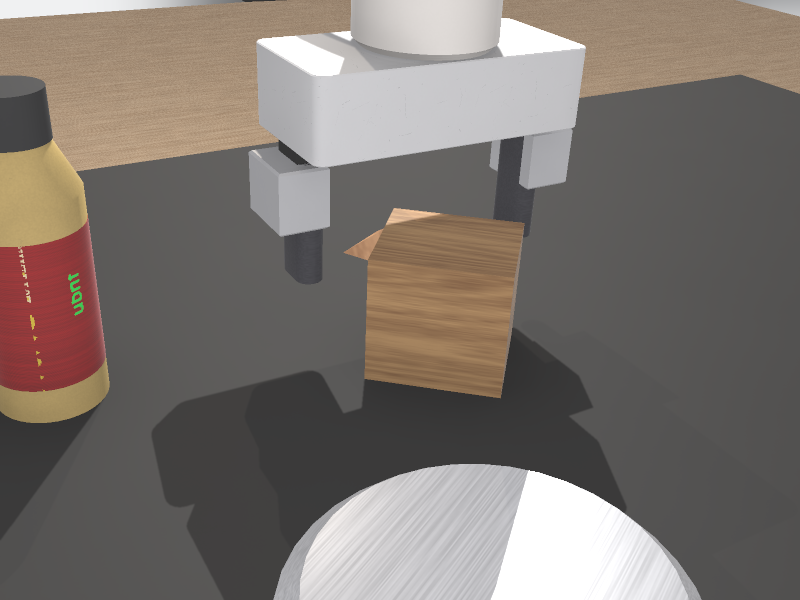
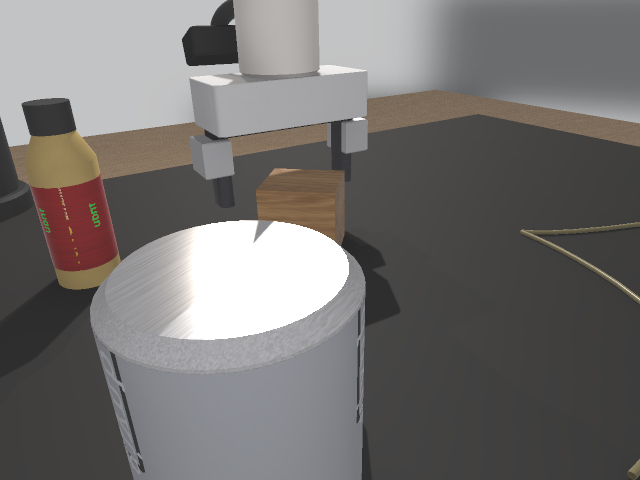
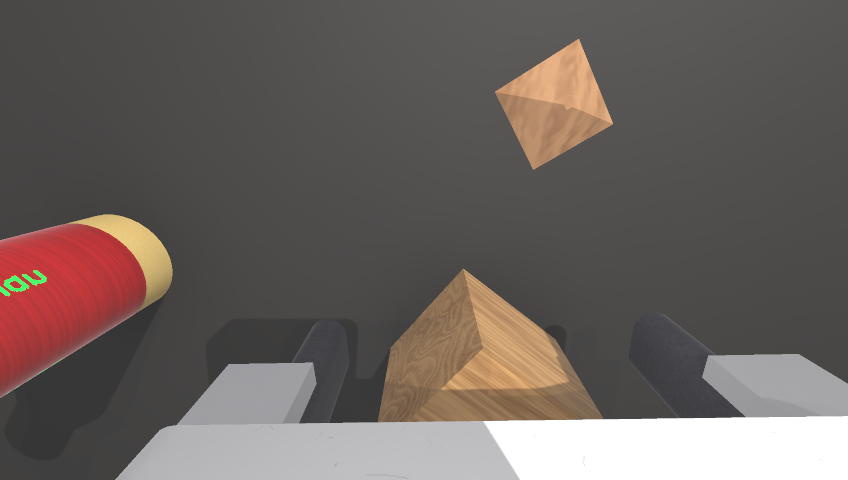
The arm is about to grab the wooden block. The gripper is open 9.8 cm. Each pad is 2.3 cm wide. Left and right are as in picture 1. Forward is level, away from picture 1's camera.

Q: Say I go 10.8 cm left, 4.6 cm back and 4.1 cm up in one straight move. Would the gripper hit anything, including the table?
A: Yes.
